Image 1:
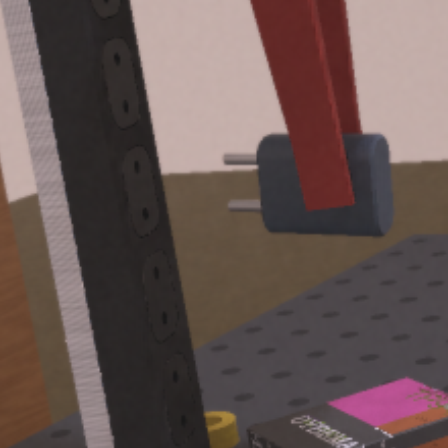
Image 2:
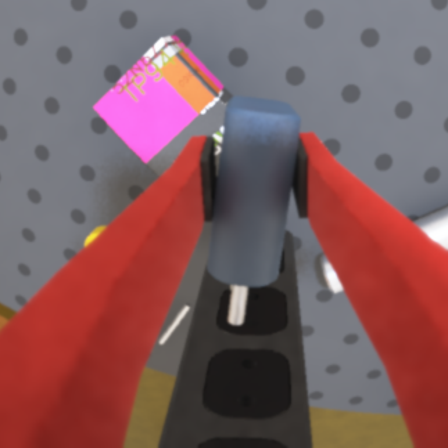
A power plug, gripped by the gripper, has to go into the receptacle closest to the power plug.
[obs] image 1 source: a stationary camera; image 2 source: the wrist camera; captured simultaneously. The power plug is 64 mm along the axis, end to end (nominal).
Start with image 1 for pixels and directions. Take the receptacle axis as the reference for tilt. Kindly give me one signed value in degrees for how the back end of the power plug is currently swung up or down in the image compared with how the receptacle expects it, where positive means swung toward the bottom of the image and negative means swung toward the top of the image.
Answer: +7°
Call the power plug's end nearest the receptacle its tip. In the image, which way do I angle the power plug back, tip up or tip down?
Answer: Tip down
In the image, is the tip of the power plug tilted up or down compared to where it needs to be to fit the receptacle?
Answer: up
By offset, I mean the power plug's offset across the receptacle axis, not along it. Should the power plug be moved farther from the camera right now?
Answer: No
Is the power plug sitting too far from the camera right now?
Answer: Yes
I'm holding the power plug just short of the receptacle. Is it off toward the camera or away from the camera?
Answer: It's off away from the camera.
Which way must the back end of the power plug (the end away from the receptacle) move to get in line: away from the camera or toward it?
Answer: Away from the camera
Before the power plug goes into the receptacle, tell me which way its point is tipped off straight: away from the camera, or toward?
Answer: Away
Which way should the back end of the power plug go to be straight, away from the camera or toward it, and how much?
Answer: Away from the camera, 6 degrees.
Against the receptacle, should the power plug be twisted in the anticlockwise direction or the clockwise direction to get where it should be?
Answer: clockwise
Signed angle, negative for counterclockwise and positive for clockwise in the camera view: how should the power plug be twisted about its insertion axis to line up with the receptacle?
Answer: 3°
